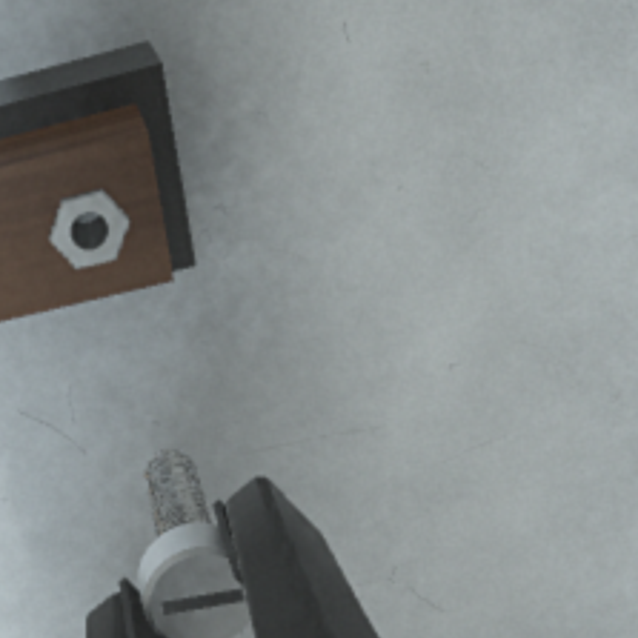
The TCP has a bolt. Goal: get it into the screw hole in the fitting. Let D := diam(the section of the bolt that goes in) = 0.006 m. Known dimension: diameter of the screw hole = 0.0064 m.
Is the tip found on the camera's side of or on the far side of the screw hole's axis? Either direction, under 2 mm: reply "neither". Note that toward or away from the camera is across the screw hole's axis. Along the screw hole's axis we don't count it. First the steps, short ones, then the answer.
Tip at [170, 471], screw hole at [89, 231]
Gap along the axis ≈ 89.1 mm
Pushed straight in, it lands at [116, 260]
Its miss has a component of 35.5 px away from the camera
Scale that way ≈ 5.95 px/mm
Offset = 35.5 / 5.95 = 6.0 mm
So: far side
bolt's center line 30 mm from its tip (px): [200, 592]
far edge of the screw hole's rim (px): [93, 249]
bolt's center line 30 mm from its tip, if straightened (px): [200, 592]
